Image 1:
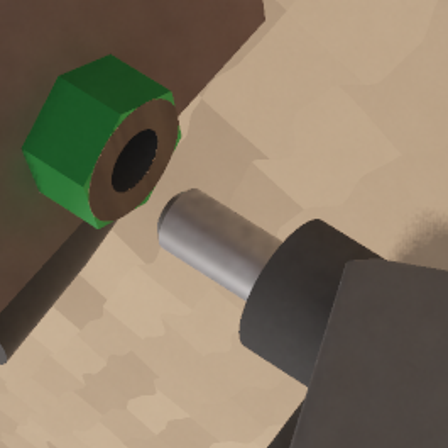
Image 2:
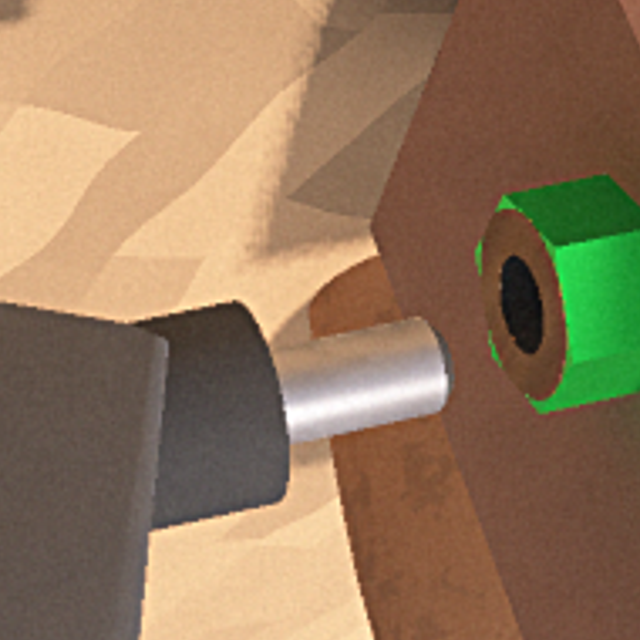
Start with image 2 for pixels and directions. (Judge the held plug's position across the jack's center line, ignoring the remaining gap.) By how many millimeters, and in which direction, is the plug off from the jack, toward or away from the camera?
0.6 mm toward the camera

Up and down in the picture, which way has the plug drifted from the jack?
Down

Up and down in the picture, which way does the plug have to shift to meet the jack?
Up

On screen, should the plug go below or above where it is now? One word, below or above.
above
